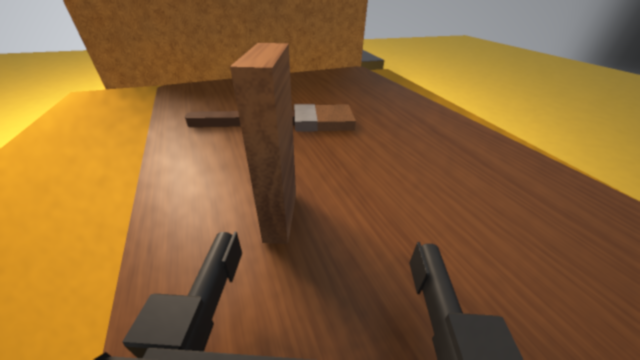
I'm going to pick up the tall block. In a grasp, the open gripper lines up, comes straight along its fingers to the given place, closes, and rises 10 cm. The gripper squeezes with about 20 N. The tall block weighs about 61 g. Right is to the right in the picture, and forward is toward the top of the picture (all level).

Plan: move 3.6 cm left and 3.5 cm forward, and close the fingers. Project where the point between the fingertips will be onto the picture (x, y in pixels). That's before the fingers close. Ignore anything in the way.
(265, 200)

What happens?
It's held firmly, and lifts cleanly.
